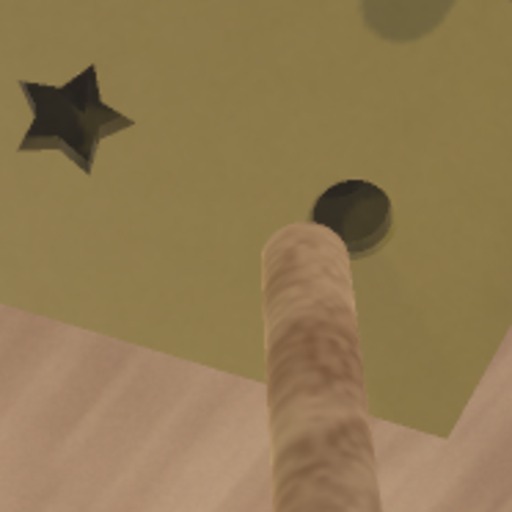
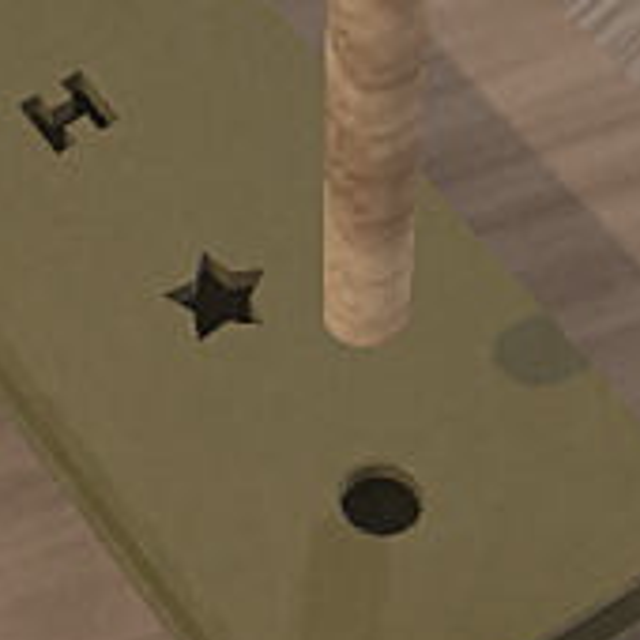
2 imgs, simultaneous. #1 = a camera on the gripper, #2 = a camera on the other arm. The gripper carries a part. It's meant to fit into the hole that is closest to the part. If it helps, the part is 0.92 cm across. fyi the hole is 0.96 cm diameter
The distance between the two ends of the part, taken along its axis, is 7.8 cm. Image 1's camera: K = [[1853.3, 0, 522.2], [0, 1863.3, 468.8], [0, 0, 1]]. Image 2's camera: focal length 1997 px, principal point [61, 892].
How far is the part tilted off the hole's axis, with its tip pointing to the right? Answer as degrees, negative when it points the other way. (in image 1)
4

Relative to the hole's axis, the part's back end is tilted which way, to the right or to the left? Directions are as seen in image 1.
left

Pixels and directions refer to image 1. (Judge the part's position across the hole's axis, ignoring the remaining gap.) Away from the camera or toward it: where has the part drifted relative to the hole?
Toward it

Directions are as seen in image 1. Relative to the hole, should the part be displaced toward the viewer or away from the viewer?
Away from the viewer

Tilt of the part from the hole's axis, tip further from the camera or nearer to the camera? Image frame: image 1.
further

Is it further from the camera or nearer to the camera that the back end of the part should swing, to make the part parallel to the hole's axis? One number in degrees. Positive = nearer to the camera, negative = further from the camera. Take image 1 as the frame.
-3
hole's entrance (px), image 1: [353, 219]
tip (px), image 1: [304, 262]
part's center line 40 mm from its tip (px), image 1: [324, 474]
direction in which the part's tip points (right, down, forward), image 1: [-0.14, -0.55, 0.82]
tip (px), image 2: [365, 312]
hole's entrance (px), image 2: [382, 497]
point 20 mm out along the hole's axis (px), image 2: [400, 399]
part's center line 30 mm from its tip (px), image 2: [374, 99]
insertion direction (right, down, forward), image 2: [0.06, 0.34, 0.94]
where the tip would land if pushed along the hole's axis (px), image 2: [350, 422]
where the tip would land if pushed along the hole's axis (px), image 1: [280, 169]

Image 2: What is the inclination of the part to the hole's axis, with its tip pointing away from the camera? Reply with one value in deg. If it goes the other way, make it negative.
-4
